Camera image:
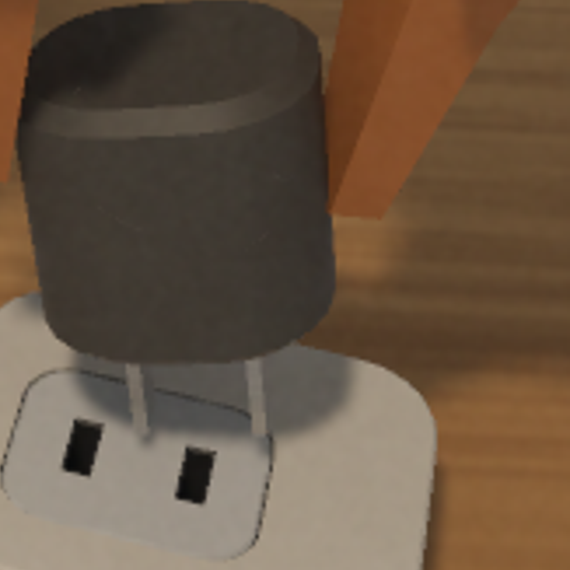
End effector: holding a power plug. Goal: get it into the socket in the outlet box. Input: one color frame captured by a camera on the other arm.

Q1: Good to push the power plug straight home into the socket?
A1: No. Tilt the power plug's rear end 17° right and 7° to the near side, pivoting on its lower end. Turn it 3° clockwise, as seen from its rear end. Shift the power plug 5.7 mm left and 4.0 mm to the near side. Then guide it straight in.
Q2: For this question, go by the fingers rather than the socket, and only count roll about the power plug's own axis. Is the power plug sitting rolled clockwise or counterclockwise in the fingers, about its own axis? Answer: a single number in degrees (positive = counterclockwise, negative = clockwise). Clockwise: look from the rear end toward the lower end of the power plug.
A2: -9
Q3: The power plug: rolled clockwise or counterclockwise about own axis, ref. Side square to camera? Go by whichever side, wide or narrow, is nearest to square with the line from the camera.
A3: Clockwise
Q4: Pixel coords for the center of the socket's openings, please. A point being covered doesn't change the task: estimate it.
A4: (138, 461)
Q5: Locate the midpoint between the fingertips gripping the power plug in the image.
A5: (165, 158)
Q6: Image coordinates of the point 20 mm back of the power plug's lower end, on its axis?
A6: (186, 268)
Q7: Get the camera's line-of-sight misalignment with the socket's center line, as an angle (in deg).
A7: 42
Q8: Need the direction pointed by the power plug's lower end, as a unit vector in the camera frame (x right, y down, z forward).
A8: [0.19, 0.80, 0.57]
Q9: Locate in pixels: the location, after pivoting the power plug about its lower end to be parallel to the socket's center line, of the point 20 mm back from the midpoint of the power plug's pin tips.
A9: (239, 290)
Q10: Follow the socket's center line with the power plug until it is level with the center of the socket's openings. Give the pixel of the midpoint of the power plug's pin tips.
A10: (195, 448)
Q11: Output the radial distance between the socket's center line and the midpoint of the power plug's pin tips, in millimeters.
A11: 6.9
